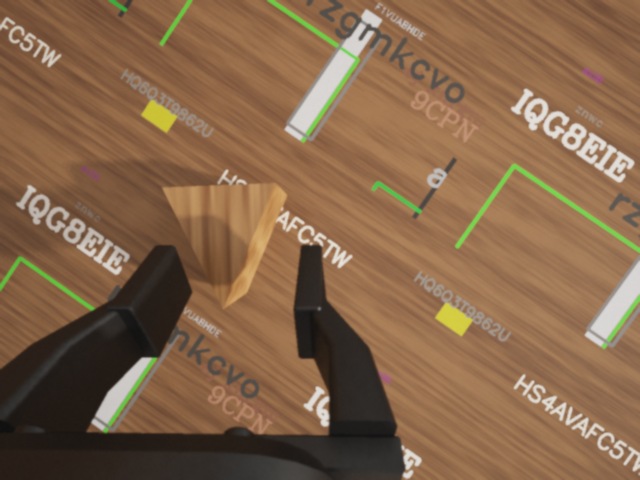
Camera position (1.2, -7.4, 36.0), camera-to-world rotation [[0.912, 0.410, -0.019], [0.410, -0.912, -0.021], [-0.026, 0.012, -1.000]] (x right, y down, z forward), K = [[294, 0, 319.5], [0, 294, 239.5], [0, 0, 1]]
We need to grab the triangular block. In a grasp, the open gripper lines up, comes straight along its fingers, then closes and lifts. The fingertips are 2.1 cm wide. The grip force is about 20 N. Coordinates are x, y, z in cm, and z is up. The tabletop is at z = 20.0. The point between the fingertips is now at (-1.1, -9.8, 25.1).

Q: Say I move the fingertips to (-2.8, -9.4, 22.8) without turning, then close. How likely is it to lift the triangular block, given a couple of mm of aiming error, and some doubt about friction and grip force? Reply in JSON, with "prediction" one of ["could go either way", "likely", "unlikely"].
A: {"prediction": "likely"}

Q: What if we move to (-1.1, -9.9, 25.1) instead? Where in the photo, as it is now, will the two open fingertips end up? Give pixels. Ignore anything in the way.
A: (185, 273) and (302, 273)

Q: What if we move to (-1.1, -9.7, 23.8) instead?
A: (201, 264) and (305, 264)

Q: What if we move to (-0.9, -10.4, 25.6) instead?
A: (177, 287) and (300, 287)
